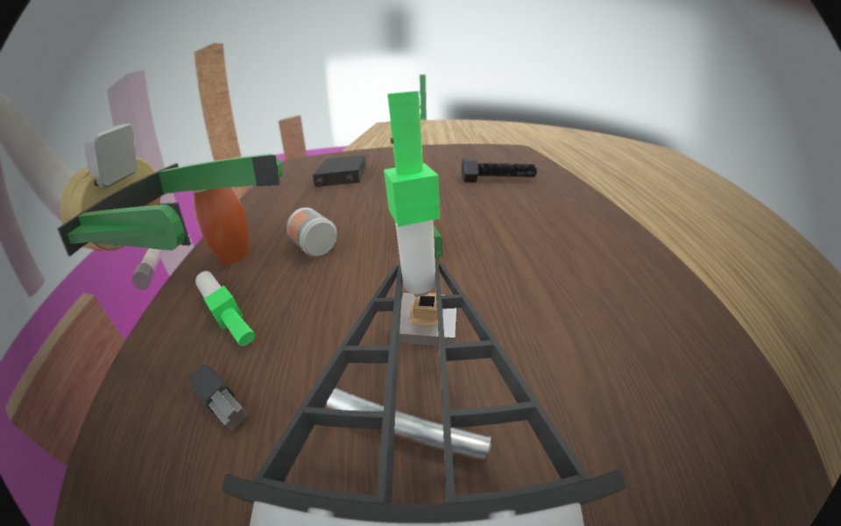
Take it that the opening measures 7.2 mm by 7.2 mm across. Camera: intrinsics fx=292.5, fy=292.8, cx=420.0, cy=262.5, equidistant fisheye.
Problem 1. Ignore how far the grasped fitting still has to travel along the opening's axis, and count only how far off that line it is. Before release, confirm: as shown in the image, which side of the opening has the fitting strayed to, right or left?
Left

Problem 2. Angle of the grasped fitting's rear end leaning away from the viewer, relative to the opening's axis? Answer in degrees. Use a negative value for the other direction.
-1

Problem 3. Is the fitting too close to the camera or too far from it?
Too close

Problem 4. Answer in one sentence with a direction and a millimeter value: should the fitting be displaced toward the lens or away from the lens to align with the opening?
It should be displaced 1.3 mm away from the lens.

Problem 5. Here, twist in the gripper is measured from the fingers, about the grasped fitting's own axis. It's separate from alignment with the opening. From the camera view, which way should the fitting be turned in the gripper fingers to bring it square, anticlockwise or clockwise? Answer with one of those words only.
clockwise

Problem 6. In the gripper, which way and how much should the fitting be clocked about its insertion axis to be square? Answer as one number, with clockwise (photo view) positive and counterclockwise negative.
17°

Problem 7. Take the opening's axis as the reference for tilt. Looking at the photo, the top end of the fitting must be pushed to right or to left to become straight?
right

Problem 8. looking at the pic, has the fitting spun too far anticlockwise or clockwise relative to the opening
anticlockwise

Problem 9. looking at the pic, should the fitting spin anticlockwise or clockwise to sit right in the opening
clockwise

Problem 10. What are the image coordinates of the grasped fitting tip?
(420, 292)

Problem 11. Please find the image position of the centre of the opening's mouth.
(426, 301)

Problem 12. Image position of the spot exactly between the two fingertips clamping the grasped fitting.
(418, 267)

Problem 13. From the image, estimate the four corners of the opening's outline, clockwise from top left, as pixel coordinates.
(420, 295), (435, 296), (433, 306), (418, 305)

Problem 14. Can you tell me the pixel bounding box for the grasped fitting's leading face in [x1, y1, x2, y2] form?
[413, 287, 427, 297]

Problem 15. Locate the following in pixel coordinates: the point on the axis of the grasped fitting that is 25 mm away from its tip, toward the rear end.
(416, 246)

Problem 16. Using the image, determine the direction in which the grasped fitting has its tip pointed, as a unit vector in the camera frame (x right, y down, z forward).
[0.06, 0.80, 0.59]

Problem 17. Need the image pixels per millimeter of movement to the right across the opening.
2.1

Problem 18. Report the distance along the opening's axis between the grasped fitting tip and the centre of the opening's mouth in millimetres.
6.8 mm

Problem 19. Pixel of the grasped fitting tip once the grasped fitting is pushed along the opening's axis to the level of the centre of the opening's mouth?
(420, 303)
